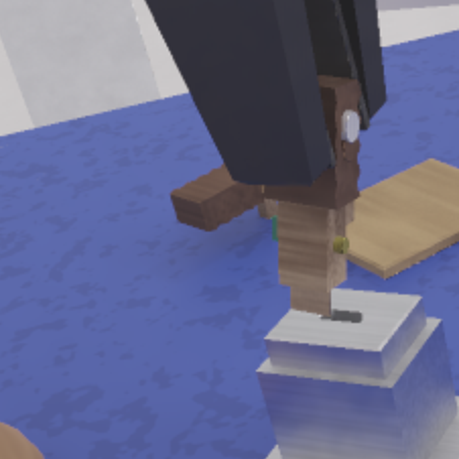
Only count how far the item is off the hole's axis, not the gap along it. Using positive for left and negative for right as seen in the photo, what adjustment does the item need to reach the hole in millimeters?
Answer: -4.6 mm
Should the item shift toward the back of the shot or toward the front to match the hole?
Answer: Toward the back
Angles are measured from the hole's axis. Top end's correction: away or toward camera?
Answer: toward
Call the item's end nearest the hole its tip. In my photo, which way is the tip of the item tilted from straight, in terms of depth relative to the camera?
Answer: Toward the camera
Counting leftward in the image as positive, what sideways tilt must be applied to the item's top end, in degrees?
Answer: 12.2°
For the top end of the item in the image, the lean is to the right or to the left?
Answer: right
